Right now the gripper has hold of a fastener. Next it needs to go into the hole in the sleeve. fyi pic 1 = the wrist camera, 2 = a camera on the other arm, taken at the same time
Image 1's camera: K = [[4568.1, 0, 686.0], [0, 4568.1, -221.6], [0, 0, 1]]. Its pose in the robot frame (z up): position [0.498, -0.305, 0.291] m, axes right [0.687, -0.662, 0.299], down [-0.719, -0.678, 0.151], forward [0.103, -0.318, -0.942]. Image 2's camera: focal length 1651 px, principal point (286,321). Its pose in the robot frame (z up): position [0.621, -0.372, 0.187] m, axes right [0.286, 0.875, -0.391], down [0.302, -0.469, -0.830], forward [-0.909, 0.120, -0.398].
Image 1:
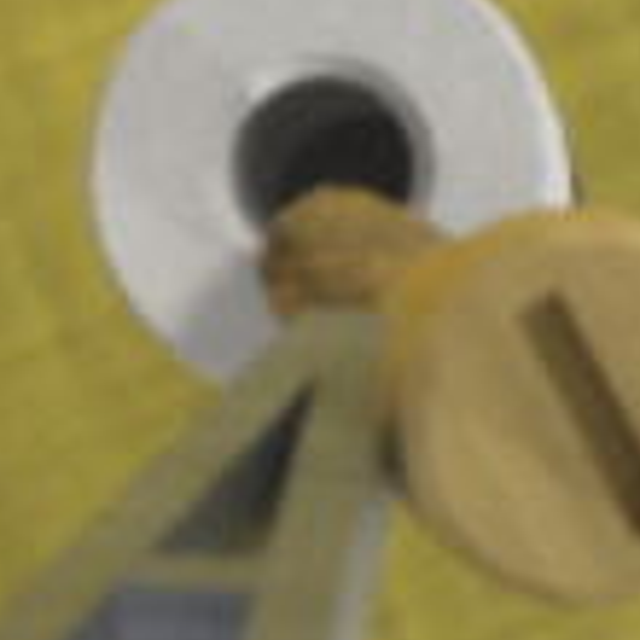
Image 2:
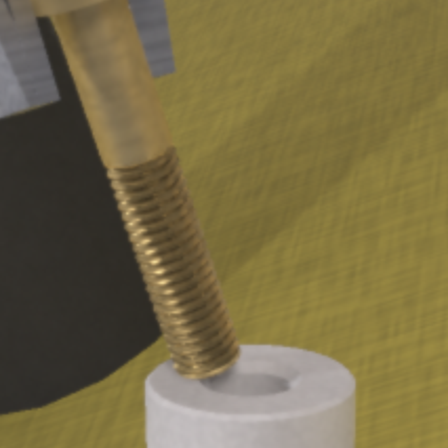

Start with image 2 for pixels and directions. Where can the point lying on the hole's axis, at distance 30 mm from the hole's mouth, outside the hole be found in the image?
(247,18)
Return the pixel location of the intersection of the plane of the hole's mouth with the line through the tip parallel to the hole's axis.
(209,372)
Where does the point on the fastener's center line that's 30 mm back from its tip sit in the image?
(97,31)
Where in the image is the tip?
(209,361)
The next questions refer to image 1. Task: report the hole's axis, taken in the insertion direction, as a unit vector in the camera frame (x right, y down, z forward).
[0.00, 0.14, 0.99]
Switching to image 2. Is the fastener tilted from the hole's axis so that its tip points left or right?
Right
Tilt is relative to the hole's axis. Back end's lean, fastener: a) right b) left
b
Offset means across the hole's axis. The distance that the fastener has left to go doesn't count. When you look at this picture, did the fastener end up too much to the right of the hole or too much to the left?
left
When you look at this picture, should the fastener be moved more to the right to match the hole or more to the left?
right
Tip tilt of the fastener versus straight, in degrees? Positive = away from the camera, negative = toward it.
+9°
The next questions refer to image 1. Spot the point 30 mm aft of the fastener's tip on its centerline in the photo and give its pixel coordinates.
(530,378)
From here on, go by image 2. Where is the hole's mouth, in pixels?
(250,377)
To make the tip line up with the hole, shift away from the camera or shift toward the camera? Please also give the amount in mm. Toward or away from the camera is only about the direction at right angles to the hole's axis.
Toward, 1 mm
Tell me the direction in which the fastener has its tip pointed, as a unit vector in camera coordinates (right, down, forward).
[0.26, 0.85, 0.45]
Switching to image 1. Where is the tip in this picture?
(334,265)
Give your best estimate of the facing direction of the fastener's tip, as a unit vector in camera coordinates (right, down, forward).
[-0.28, -0.01, 0.96]
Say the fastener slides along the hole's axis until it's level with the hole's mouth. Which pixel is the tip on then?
(336,266)
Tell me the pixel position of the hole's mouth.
(319,167)
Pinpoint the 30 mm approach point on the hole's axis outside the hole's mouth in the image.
(245,114)
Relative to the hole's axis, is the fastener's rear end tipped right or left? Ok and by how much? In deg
Right, 16°
